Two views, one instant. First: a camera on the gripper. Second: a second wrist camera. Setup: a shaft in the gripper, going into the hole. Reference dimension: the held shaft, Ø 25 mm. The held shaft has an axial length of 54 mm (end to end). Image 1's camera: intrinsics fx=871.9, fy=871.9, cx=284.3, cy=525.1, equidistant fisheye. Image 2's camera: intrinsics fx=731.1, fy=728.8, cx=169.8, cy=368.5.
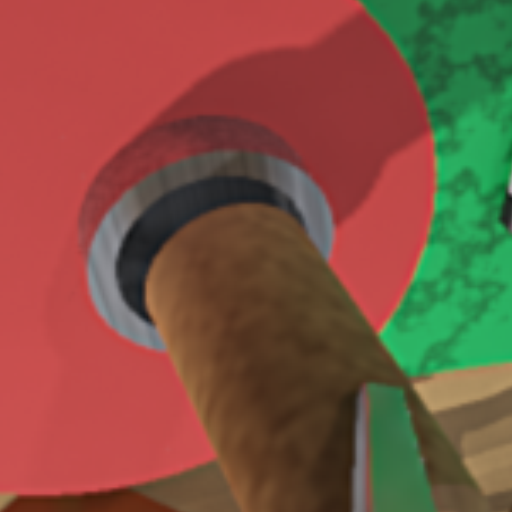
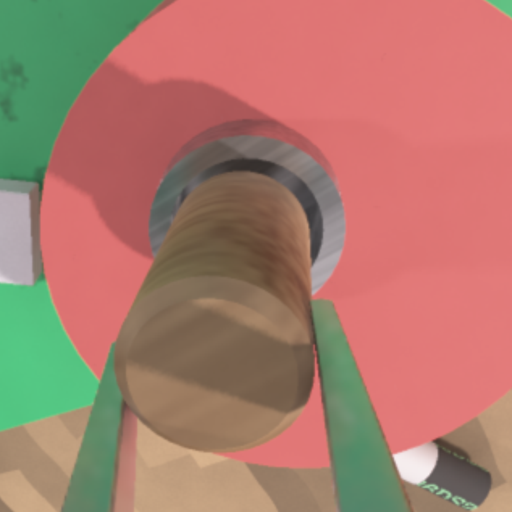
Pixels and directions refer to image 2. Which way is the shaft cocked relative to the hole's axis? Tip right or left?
Right

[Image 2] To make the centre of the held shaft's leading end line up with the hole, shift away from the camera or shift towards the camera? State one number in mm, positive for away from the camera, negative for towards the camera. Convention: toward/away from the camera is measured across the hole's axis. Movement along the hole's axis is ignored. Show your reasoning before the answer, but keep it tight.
Image 2: tip at [240, 236], hole at [245, 233]
Image 1: tip at [225, 268], hole at [213, 259]
Let g be the gap along the axis, d the offset away from image 2's camera, and s the offset to the right in image 2
s ≈ -0.8 mm
In image 2 it looks 0.5 mm out along the axis: 0.39 g + 0.92 d + 0.01 s = 0.5
In image 1 it looks 1.8 mm out along the axis: 0.64 g - 0.55 d + 0.54 s = 1.8
Solving: g = 2.9 mm, d = -0.7 mm
=> +0.7

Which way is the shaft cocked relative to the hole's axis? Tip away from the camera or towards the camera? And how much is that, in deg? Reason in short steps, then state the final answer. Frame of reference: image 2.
If it were straight, the shaft would be seen about 23° from end-on
It's seen about 19° from end-on
Its tail end leans 23 - 19 = 4° towards the camera, so its tip points away from the camera
=> Away, 4 degrees

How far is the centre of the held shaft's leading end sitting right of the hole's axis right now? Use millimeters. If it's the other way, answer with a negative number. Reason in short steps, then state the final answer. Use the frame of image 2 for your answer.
Tip at [240, 236], hole at [245, 233]
Gap along the axis ≈ 2.9 mm
Pushed straight in, it lands at [241, 230]
Its miss has a component of 4.2 px left
Scale that way ≈ 5.3 px/mm
Offset = 4.2 / 5.3 = 0.8 mm
=> -0.8
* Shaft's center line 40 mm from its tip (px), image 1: [343, 475]
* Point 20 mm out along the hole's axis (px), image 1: [251, 350]
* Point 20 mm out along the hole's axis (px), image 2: [240, 281]
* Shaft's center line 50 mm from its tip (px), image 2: [214, 361]
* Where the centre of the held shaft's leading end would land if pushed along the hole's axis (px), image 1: [220, 256]

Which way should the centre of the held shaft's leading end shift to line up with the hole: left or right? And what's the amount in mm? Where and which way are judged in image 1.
Left, 1.1 mm
